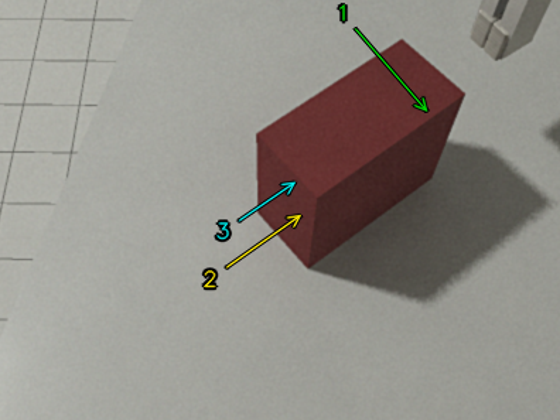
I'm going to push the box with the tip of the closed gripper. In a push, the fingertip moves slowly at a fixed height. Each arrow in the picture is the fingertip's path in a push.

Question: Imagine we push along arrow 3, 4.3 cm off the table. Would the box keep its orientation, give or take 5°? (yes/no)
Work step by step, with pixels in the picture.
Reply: The push goes from (239, 220) to (294, 182).
In the picture, it goes mostly right.
The center of mass is at (353, 158). Projected to the push's height, it's at (356, 139).
The push's line passes through the center of mass.
Pushing right, through the center of mass, slides it with almost no turn.
Answer: yes
